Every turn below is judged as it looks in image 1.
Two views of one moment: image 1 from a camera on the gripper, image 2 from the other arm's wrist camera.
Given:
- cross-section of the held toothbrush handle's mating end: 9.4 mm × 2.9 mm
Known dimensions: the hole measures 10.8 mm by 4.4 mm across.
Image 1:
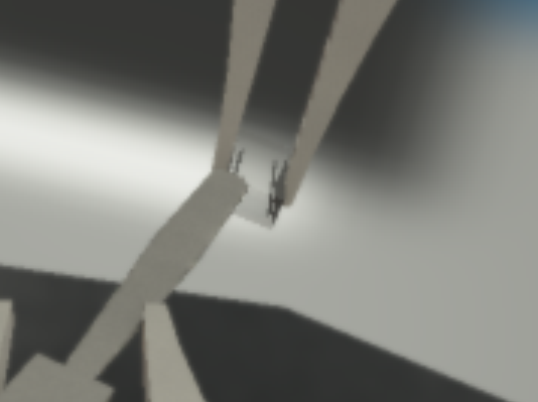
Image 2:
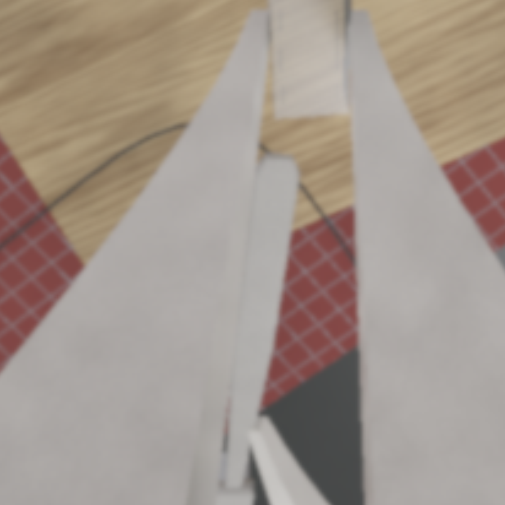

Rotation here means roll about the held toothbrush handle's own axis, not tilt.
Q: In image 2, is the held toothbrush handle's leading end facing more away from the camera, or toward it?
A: Toward

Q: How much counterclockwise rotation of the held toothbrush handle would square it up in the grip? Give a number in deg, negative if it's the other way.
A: 18.1

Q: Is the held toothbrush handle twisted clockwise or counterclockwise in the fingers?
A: Clockwise
